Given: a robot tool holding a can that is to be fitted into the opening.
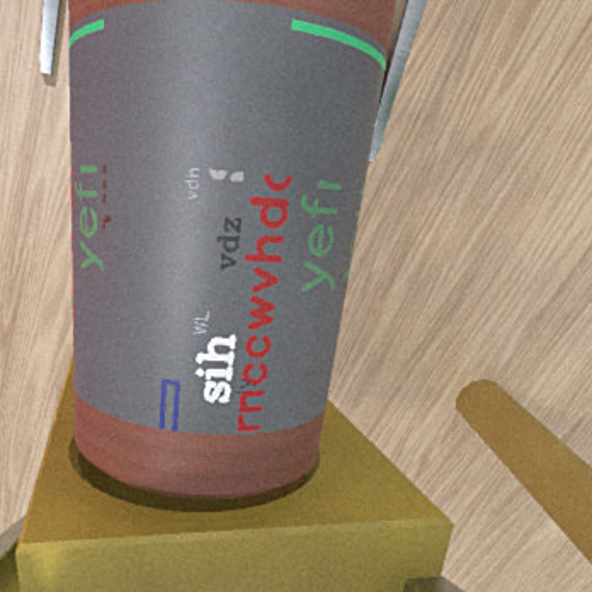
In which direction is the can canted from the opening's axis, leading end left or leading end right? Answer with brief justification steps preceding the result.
Leading end at (196, 441)
50 mm back along its center line: (214, 205)
If it were straight, that would be at (202, 204)
The difference has a component of 12.2 px right
At about 5.24 px/mm, that's 12.2 / 5.24 = 2.3 mm
Its tail end leans asin(2.3 / 50) = 3° that way, so its leading end points left
Answer: Left
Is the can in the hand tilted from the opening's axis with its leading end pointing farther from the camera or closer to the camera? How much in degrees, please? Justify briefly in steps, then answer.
If it were straight, the can would be seen about 64° from end-on
It's seen about 65° from end-on
Its tail end leans 65 - 64 = 1° farther from the camera, so its leading end points closer to the camera
Answer: 1° closer
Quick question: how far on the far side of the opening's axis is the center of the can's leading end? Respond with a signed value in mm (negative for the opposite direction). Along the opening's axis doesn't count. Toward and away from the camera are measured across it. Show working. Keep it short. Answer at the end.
Leading end at (196, 441), opening at (194, 442)
Gap along the axis ≈ 3.4 mm
Pushed straight in, it lands at (195, 454)
Its miss has a component of 12.4 px closer to the camera
Scale that way ≈ 1.94 px/mm
Offset = 12.4 / 1.94 = 6.4 mm
Answer: -6.4
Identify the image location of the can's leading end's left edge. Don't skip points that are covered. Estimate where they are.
(86, 433)
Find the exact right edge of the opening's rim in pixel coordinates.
(309, 445)
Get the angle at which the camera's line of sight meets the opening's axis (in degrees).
64
